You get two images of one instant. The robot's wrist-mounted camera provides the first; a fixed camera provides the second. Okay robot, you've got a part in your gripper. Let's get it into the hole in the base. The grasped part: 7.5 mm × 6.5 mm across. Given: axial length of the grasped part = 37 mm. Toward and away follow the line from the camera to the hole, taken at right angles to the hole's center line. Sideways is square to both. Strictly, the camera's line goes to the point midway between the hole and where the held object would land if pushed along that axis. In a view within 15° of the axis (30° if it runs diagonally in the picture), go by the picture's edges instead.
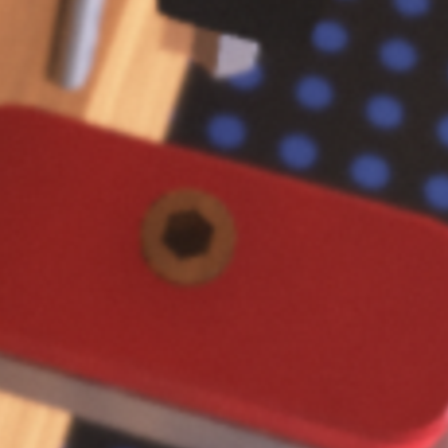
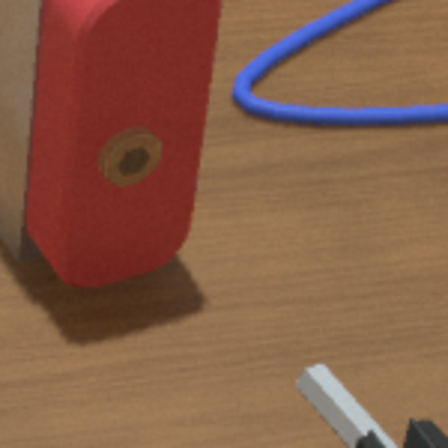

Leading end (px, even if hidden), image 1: (225, 47)
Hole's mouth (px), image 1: (187, 234)
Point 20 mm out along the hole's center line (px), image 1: (192, 190)
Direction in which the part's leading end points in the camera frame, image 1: [0.01, 0.38, 0.93]
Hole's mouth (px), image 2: (133, 161)
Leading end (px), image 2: (310, 377)
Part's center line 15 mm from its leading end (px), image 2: (357, 429)
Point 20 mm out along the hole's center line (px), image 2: (180, 219)
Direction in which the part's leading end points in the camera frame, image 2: [-0.40, -0.55, 0.73]
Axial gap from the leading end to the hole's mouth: 70 mm
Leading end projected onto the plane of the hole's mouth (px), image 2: (133, 155)
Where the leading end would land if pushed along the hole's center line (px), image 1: (199, 236)
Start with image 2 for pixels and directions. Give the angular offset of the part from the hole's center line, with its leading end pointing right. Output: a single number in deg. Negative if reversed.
-2
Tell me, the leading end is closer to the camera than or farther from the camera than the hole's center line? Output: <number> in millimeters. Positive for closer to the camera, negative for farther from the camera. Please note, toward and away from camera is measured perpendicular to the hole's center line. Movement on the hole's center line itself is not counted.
1
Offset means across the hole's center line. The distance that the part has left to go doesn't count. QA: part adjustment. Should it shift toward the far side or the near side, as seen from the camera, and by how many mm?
Far side, 1 mm
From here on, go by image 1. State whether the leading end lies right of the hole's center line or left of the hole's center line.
Right
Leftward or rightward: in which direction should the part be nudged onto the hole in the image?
Leftward
